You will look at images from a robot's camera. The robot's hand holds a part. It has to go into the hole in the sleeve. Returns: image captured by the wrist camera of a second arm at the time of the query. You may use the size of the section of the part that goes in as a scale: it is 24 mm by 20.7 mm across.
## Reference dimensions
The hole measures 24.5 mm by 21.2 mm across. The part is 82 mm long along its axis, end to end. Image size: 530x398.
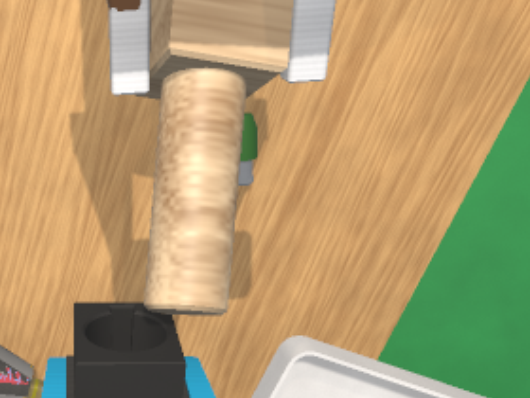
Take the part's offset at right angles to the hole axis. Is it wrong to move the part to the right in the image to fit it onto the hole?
Yes
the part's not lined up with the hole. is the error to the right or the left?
to the right
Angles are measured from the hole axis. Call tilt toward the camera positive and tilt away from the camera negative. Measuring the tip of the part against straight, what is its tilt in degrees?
+30.5°
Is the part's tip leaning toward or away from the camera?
It's leaning toward the camera.
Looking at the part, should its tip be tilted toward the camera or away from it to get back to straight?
away
